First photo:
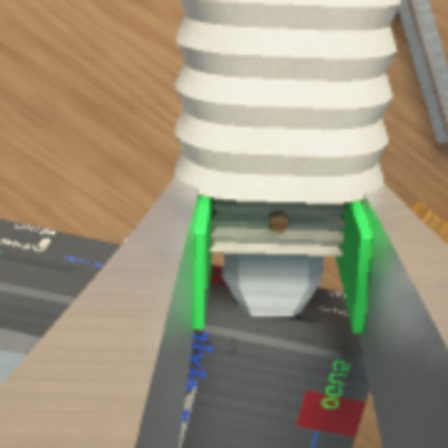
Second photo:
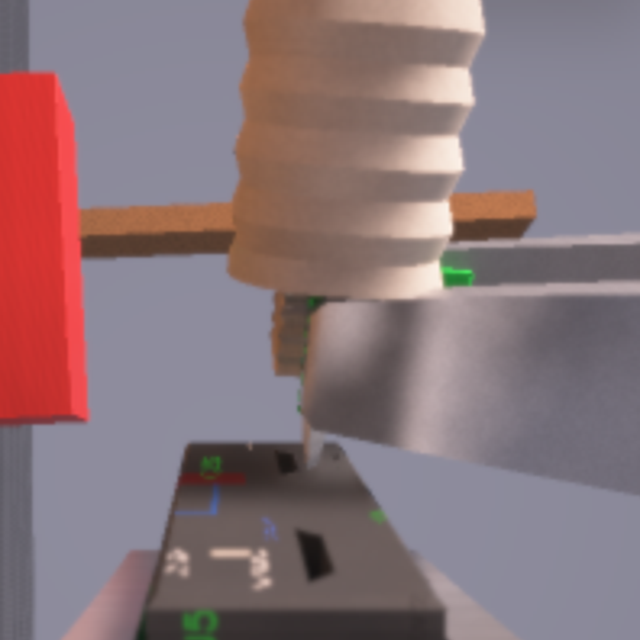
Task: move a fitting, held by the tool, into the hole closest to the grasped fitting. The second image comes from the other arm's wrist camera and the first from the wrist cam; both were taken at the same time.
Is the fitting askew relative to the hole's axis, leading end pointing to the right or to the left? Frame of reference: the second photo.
left

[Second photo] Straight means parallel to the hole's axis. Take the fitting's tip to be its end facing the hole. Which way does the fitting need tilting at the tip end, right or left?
Right

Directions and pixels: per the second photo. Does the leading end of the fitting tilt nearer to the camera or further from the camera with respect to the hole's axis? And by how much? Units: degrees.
further, 11°

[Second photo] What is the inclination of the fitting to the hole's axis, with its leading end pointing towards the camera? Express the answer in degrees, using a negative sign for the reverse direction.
-11

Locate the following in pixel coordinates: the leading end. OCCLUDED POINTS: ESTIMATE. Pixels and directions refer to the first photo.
[271, 313]

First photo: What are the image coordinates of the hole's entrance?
[278, 313]

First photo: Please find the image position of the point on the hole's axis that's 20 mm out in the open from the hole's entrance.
[302, 222]

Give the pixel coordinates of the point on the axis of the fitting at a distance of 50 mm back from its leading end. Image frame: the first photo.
[284, 65]

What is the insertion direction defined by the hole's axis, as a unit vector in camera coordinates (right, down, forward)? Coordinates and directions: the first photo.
[-0.24, 0.95, 0.19]

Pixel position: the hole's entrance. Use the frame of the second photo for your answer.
[286, 461]

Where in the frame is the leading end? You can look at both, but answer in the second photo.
[310, 455]

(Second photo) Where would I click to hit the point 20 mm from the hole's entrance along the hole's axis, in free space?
[288, 339]

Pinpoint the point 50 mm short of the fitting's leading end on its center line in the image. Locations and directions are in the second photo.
[345, 129]

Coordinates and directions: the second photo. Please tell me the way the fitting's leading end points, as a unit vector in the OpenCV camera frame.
[-0.07, 0.92, 0.39]

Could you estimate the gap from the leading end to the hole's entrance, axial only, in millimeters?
1.4 mm

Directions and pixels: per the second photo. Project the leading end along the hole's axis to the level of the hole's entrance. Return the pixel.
[309, 464]

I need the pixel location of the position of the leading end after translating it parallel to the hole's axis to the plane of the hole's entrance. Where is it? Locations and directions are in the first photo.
[269, 320]
